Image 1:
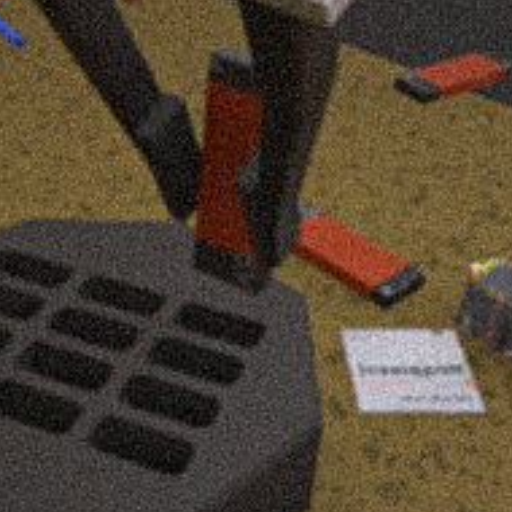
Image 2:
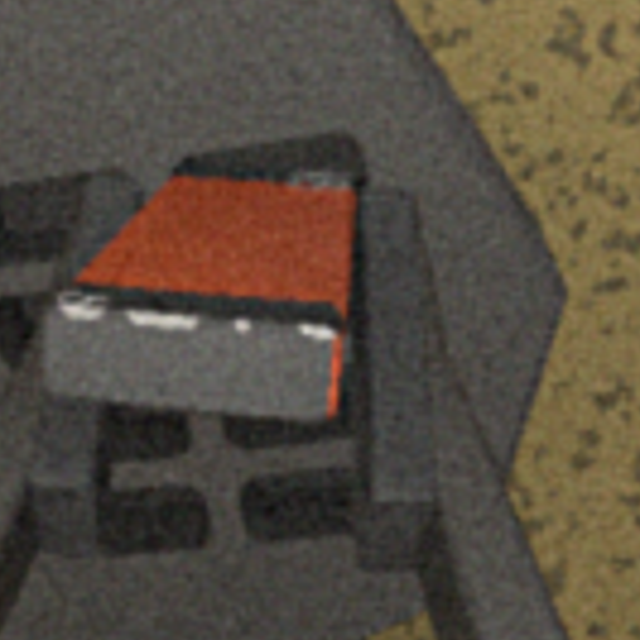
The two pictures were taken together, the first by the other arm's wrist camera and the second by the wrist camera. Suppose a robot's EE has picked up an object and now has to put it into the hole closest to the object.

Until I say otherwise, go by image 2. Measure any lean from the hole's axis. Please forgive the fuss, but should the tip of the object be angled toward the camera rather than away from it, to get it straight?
Yes
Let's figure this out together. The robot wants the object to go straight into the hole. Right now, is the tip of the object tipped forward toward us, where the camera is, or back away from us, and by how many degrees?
Back away from us, 4 degrees.
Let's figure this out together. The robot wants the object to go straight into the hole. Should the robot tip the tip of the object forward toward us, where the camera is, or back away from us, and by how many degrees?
Forward toward us, 4 degrees.
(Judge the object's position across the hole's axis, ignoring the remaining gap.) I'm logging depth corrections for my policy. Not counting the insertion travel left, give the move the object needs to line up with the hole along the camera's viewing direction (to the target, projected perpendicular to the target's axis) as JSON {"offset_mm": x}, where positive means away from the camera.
{"offset_mm": 3.7}
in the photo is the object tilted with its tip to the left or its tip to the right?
right
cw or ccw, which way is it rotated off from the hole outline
cw
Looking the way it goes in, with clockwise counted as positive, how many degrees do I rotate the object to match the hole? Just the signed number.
-13
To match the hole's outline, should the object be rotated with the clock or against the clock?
against
